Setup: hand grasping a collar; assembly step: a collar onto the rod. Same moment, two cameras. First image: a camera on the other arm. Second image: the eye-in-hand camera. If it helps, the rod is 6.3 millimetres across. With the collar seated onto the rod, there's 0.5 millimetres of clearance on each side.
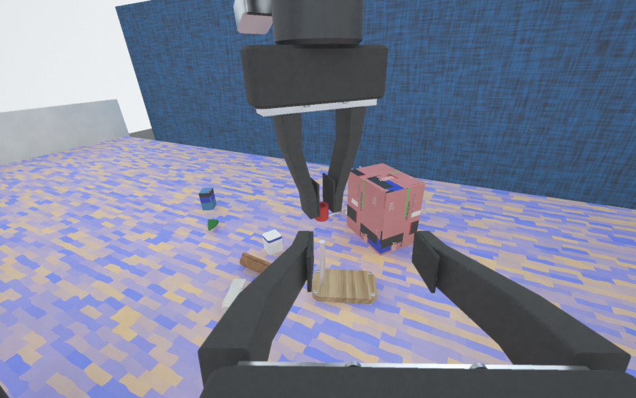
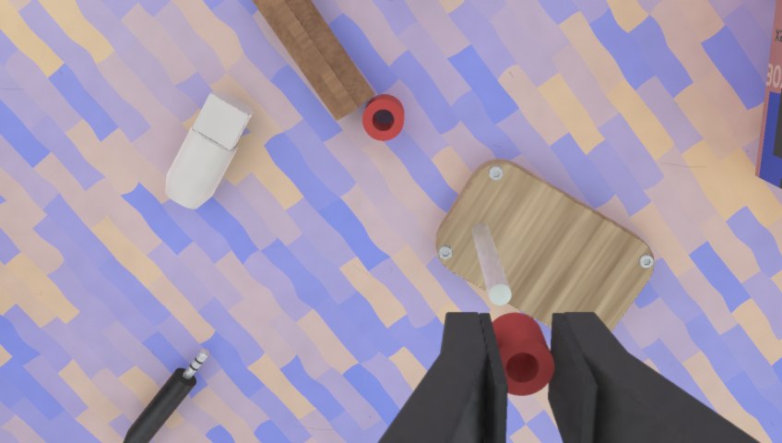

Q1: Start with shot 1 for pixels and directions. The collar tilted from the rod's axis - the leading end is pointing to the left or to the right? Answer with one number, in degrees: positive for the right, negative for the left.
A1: 0

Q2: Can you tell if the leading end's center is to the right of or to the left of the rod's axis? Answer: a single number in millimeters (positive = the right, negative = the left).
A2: 0

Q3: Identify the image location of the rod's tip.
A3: (322, 241)

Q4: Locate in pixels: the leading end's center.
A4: (321, 218)

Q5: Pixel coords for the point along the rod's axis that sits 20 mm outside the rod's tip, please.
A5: (321, 225)

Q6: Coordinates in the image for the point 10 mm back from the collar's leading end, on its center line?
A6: (321, 209)

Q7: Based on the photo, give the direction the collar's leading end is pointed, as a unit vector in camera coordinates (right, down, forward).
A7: [0.02, 0.89, 0.46]

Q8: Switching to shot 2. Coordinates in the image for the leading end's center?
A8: (513, 338)

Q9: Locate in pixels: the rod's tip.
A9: (500, 294)

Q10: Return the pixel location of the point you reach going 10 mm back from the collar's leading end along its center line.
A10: (519, 357)

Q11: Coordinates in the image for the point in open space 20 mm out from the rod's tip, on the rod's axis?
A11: (509, 324)

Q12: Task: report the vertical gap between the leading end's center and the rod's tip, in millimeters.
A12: 29

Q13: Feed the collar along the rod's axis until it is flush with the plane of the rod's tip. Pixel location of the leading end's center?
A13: (500, 294)

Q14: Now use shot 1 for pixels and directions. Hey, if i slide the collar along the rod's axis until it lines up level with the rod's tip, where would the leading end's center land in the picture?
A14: (322, 241)
